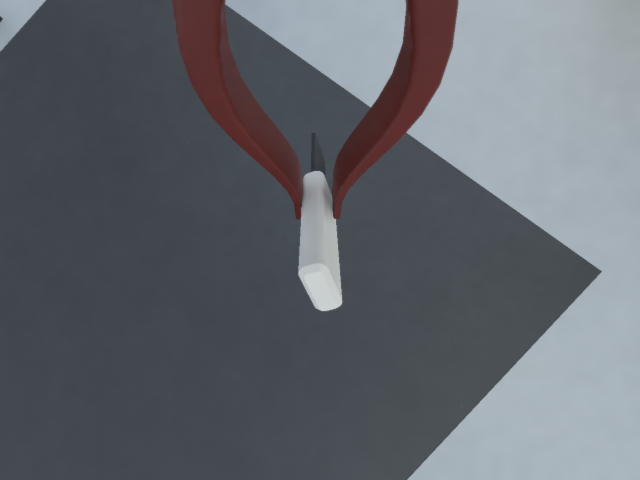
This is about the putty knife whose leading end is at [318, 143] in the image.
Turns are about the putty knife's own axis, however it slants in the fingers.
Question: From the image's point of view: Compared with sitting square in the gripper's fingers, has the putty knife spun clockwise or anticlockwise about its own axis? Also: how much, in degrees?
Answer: anticlockwise, 18°
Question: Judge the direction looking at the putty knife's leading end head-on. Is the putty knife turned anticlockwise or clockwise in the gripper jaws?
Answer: clockwise
